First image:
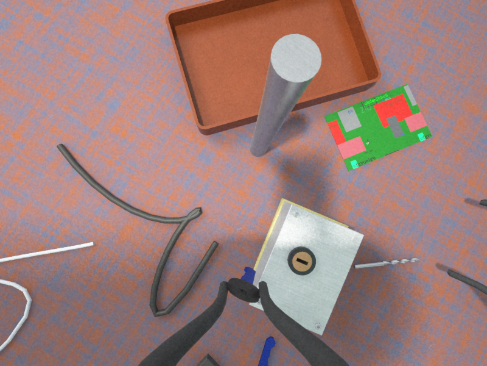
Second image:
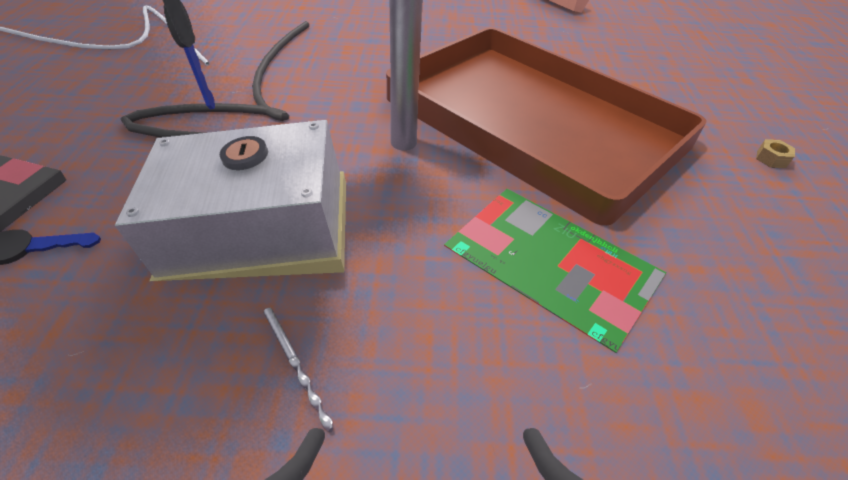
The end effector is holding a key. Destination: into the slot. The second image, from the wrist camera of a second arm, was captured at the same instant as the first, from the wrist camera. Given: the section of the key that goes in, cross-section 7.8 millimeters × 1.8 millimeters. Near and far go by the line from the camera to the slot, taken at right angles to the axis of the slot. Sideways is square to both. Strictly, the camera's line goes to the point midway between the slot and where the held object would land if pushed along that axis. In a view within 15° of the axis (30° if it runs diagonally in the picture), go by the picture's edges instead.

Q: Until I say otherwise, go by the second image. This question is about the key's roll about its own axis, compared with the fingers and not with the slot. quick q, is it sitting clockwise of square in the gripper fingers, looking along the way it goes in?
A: yes
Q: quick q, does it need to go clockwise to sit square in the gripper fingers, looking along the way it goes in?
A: no
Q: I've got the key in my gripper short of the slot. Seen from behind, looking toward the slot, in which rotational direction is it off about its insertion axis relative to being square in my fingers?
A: Clockwise
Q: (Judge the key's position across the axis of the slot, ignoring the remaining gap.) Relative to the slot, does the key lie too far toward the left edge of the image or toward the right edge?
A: It lies too far toward the left edge.
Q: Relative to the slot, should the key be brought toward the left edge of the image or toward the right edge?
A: It should be brought toward the right edge.
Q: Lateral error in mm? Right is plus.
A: -4.8 mm
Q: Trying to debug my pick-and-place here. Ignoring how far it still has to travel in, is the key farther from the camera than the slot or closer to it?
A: Farther
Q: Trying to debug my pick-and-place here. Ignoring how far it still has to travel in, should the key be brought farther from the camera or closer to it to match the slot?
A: Closer
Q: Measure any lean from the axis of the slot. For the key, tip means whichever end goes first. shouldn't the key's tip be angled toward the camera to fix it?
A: no
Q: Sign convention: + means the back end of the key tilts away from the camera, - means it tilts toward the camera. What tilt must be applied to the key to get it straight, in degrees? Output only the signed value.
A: -7
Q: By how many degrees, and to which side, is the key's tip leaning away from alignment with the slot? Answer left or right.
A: 2 degrees, left
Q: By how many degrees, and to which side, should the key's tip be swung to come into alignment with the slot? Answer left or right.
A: 2 degrees, right
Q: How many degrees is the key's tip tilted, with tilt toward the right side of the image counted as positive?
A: -2°
